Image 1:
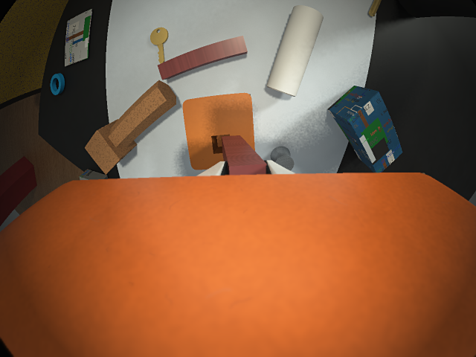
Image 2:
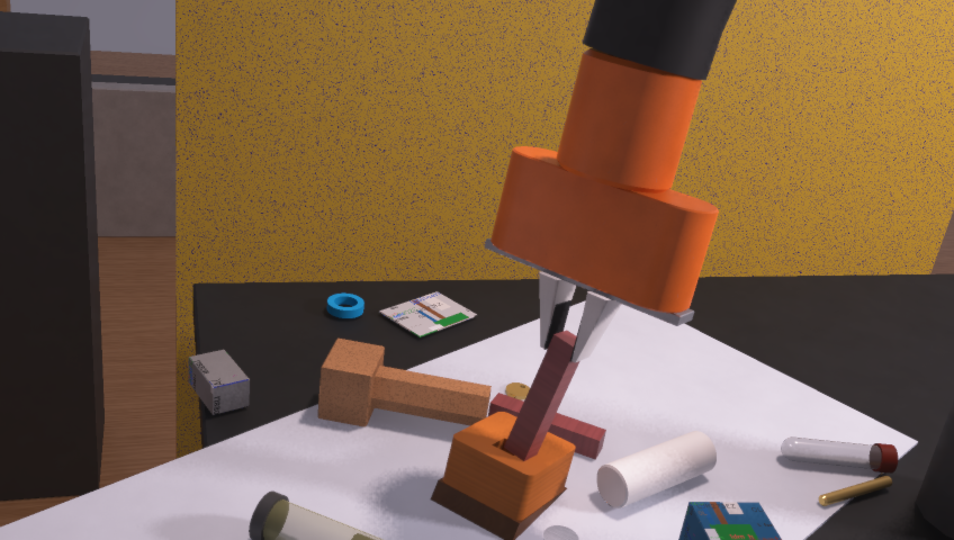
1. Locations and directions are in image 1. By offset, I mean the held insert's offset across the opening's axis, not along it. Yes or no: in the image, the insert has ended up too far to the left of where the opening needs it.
No
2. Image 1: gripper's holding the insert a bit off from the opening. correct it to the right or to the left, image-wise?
to the left
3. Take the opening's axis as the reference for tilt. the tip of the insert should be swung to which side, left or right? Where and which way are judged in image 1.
right
